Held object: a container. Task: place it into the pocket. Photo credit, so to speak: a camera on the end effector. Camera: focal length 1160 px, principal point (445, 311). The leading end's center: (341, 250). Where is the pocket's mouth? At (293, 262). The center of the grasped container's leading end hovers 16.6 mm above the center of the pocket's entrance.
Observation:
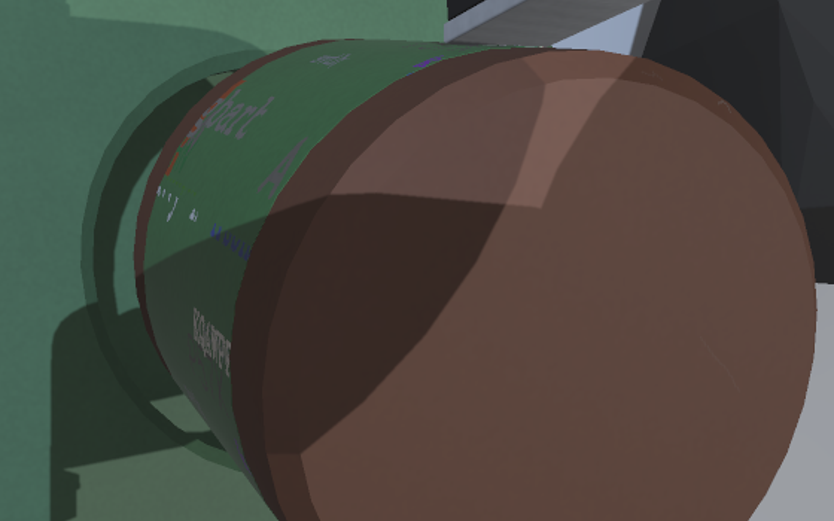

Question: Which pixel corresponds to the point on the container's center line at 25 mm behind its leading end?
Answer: (421, 293)

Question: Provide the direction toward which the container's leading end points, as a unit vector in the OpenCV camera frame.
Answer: [-0.41, -0.22, 0.88]

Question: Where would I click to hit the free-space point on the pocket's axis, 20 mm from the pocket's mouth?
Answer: (369, 249)

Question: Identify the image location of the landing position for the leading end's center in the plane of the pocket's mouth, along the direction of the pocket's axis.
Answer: (280, 260)

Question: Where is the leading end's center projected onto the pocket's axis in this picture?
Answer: (355, 252)

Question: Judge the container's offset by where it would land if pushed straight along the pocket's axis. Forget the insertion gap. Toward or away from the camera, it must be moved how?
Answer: Away from the camera

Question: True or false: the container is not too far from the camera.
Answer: True

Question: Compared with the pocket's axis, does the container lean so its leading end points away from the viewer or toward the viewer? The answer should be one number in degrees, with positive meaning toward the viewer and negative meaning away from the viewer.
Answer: -13

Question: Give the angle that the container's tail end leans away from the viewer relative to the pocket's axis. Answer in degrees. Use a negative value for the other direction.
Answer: -13

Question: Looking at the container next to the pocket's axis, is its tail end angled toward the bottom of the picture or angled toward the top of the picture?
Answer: down

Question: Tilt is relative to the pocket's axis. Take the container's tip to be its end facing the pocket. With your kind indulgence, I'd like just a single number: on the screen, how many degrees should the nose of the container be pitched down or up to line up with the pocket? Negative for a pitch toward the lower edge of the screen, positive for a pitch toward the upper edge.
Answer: -13°

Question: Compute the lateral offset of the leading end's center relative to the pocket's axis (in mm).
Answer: 2
